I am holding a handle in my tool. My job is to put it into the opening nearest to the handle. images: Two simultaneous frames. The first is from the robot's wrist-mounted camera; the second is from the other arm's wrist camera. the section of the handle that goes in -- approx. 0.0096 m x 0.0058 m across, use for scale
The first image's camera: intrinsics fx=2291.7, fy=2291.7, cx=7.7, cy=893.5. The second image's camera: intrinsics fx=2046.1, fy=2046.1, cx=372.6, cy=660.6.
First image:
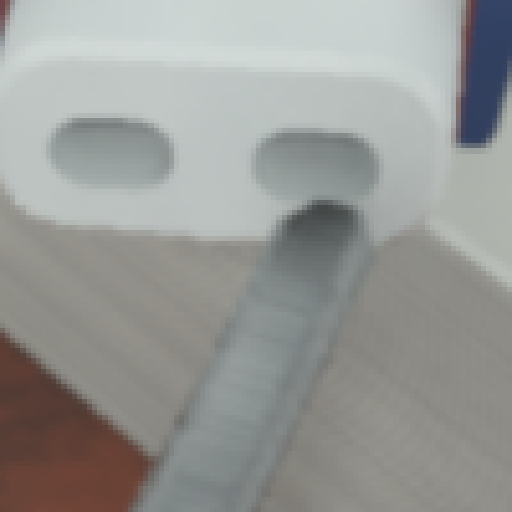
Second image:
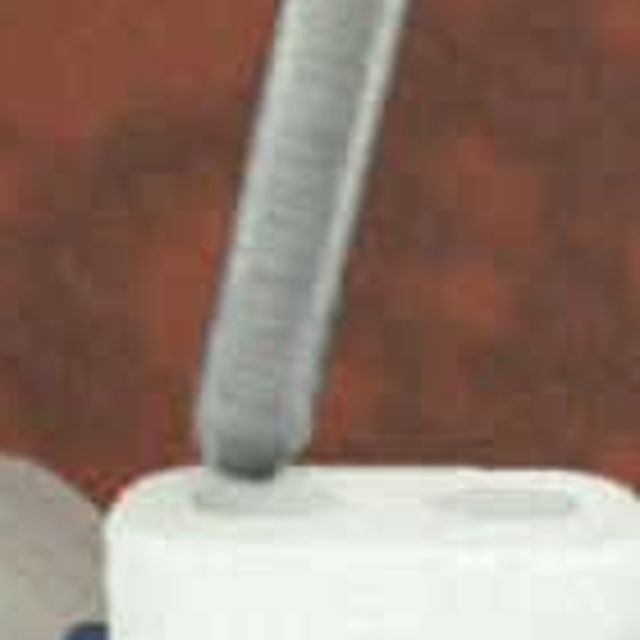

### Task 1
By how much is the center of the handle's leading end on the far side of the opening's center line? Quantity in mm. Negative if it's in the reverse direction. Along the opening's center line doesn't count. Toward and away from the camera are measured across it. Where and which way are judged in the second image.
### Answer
4.8

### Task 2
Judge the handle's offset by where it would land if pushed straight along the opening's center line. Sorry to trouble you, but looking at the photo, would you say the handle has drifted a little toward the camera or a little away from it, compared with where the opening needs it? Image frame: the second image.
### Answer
away

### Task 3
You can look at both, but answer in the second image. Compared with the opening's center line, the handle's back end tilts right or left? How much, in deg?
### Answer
right, 13°

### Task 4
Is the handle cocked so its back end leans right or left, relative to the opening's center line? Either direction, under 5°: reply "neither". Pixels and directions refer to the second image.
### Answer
right
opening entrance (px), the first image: [315, 167]
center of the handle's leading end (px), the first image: [337, 218]
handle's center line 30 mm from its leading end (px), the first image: [228, 444]
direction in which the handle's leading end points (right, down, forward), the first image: [0.37, -0.77, 0.51]
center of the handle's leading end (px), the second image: [237, 470]
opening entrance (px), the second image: [264, 500]
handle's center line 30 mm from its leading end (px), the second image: [327, 80]
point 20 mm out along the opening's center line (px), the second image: [261, 233]
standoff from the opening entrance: 0.8 mm
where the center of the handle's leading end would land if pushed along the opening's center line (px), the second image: [238, 480]
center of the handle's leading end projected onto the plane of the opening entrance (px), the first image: [337, 212]

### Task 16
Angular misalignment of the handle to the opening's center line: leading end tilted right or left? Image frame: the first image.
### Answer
right
